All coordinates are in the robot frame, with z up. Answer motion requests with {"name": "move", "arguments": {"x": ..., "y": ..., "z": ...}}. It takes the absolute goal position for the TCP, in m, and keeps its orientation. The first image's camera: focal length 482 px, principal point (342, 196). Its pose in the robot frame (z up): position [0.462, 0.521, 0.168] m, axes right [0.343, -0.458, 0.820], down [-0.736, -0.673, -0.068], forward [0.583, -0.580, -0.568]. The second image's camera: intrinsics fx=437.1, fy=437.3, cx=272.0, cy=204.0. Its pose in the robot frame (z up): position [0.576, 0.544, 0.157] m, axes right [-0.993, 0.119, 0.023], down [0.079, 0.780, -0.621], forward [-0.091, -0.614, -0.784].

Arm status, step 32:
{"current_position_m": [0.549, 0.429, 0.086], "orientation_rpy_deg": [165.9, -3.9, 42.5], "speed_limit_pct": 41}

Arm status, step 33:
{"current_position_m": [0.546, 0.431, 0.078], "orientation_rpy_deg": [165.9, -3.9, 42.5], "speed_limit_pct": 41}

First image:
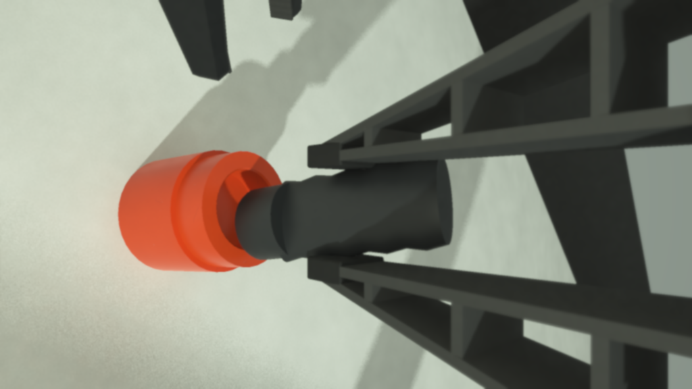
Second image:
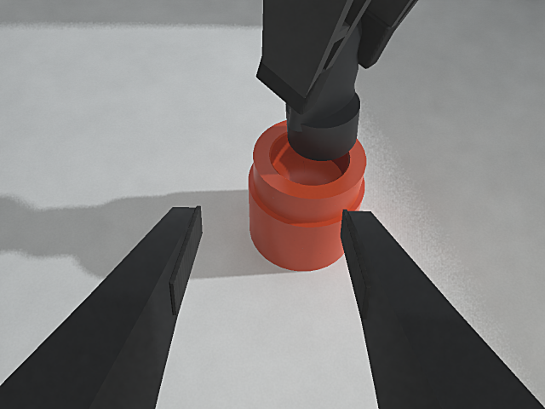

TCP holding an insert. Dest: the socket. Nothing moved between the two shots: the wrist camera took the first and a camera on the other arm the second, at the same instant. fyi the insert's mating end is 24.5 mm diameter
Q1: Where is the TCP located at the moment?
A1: [0.546, 0.431, 0.078]
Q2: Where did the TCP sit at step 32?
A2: [0.549, 0.429, 0.086]
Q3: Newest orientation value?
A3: [165.9, -3.9, 42.5]
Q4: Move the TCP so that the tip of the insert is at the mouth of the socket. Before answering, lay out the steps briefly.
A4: Now at [0.546, 0.431, 0.078]
Move by [0.005, 0.003, -0.005]
x: 0.546 + 0.005 = 0.551
y: 0.431 + 0.003 = 0.434
z: 0.078 - 0.005 = 0.073
Answer: {"name": "move", "arguments": {"x": 0.551, "y": 0.434, "z": 0.073}}
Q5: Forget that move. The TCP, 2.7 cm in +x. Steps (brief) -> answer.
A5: Now at [0.546, 0.431, 0.078]
Move by [0.027, 0.000, 0.000]
x: 0.546 + 0.027 = 0.573
y: 0.431 + 0.000 = 0.431
z: 0.078 + 0.000 = 0.078
Answer: {"name": "move", "arguments": {"x": 0.573, "y": 0.431, "z": 0.078}}
